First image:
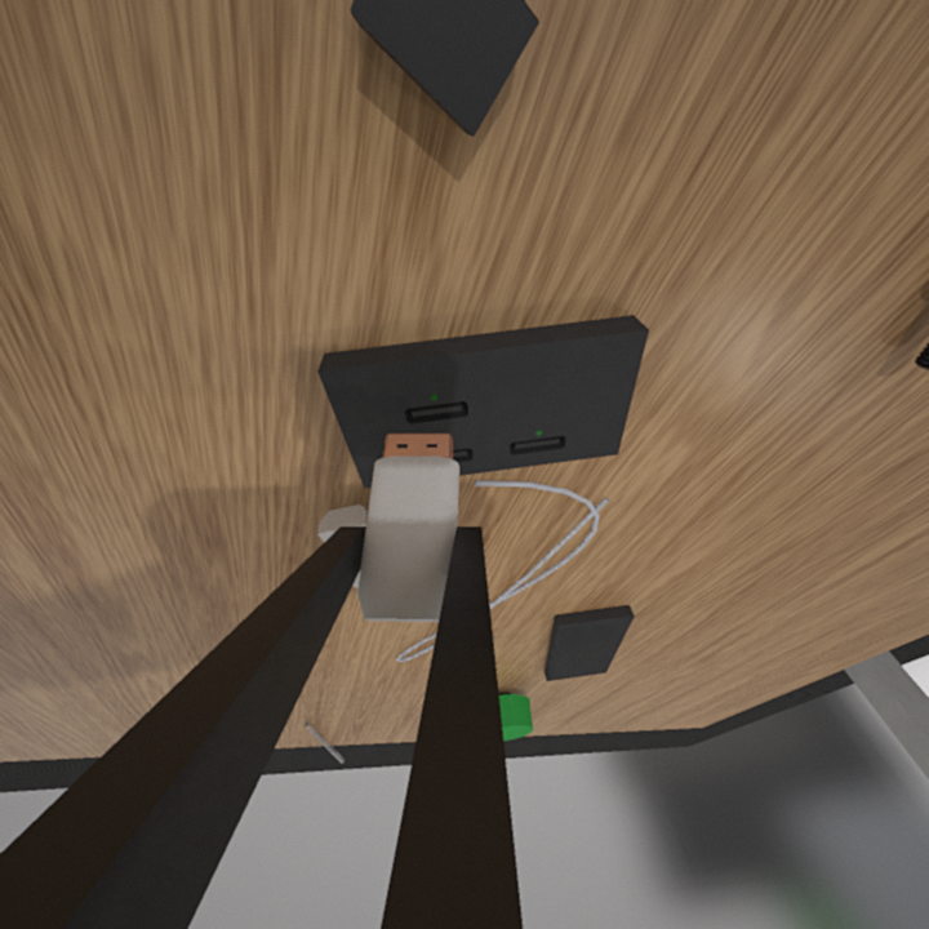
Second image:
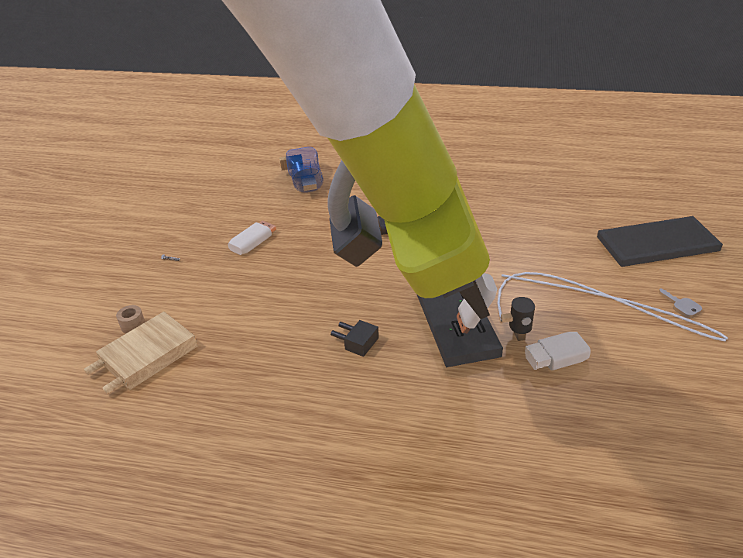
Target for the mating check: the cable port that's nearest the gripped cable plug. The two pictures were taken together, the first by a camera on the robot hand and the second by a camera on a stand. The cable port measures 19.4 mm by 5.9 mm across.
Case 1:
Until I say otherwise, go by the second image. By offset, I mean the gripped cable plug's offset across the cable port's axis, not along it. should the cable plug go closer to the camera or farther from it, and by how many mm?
farther from the camera, 5 mm
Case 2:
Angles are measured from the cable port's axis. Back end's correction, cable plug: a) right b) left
b
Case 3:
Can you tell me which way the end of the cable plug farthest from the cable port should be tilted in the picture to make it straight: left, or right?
Left
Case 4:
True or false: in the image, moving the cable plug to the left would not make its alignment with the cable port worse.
True
